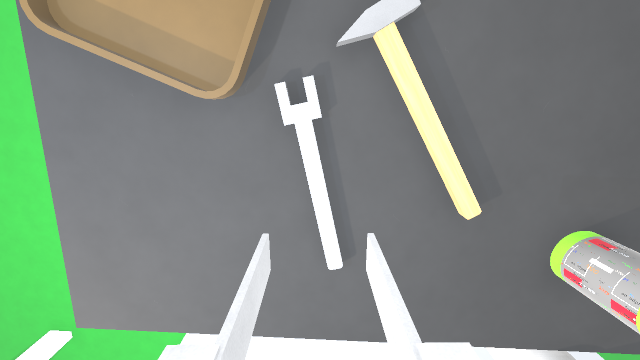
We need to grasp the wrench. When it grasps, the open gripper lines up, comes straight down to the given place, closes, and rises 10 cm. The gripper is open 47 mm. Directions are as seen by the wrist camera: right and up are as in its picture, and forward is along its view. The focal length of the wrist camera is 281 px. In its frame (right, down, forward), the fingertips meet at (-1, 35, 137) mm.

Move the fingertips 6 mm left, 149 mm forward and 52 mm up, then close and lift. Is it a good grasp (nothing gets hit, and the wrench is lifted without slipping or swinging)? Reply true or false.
false

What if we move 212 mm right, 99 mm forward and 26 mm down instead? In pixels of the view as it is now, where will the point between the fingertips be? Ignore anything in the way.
(570, 252)

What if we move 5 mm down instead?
(318, 262)

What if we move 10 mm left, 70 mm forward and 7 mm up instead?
(305, 217)
